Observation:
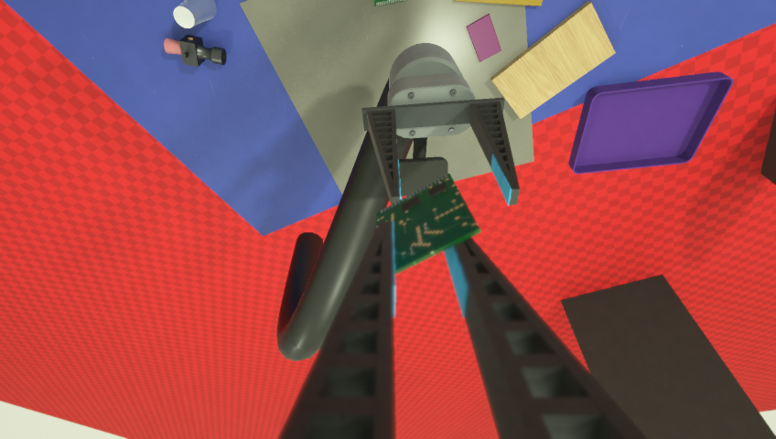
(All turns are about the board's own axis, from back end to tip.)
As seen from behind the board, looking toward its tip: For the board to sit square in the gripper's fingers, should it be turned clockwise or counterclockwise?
clockwise

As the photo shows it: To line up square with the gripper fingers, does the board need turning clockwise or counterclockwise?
clockwise

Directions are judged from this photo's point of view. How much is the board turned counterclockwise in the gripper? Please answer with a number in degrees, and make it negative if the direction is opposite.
31

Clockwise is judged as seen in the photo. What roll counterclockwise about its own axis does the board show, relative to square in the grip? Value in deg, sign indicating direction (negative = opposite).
31
